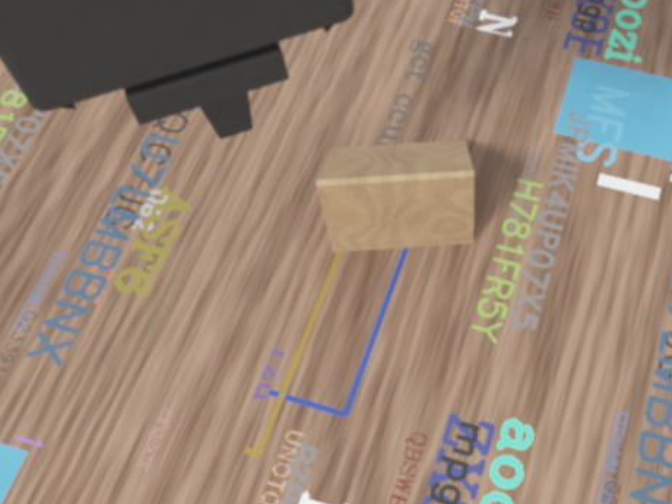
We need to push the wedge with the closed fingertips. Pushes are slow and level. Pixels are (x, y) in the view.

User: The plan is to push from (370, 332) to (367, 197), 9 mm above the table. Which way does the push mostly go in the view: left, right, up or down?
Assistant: up

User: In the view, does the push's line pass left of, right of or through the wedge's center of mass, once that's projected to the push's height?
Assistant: Left of it

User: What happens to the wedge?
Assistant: It slides, and turns clockwise by about 40° (seen from above).
